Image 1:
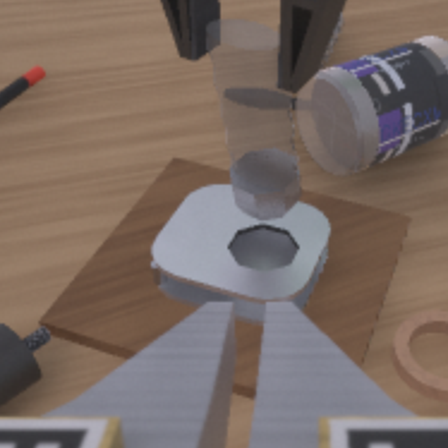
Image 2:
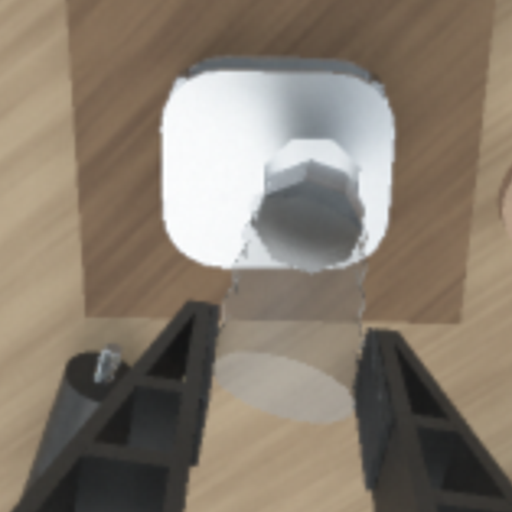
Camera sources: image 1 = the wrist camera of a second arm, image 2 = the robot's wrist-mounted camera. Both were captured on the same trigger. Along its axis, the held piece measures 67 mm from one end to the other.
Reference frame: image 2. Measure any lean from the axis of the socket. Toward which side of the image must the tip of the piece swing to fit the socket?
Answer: Left
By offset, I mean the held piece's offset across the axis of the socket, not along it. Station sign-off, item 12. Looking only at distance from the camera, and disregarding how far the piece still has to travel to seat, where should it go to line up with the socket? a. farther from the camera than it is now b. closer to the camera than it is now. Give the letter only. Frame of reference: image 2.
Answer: a
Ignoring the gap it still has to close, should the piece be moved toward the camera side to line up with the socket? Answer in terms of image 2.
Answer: No
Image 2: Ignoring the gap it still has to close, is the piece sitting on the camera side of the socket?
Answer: Yes
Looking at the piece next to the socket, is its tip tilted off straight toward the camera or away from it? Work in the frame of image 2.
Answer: Its tip is tilted off toward the camera.
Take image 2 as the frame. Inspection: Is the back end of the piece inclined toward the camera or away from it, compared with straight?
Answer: The back end is inclined 6° away from the camera.
